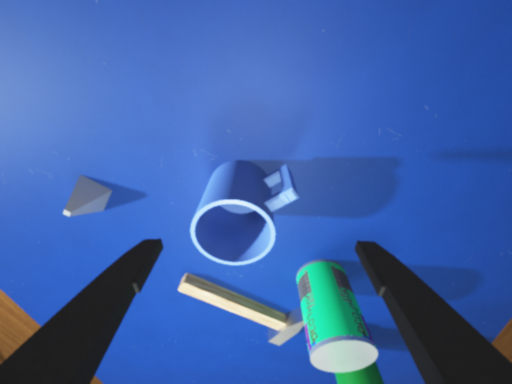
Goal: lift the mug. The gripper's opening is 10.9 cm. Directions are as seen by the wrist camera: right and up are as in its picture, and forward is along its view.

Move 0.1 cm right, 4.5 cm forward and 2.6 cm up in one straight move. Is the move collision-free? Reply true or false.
true

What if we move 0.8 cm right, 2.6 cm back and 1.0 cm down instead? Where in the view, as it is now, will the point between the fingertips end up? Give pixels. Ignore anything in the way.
(276, 280)

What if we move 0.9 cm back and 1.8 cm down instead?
(258, 282)

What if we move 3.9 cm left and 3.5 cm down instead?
(189, 305)

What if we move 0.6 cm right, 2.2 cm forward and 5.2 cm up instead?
(267, 157)

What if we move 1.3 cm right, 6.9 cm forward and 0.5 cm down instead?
(272, 231)

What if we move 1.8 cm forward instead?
(258, 237)

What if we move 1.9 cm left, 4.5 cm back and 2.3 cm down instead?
(207, 336)

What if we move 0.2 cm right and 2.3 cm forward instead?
(261, 235)
